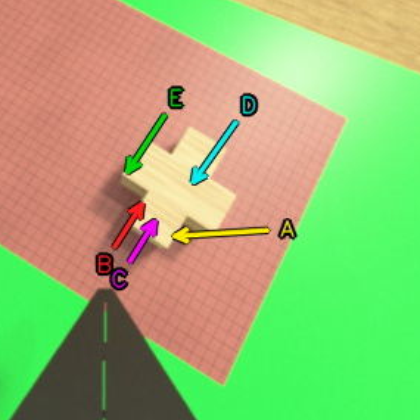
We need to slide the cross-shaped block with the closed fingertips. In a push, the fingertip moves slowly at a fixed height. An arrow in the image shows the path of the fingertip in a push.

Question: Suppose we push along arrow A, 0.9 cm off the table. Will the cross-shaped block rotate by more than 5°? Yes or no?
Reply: Yes
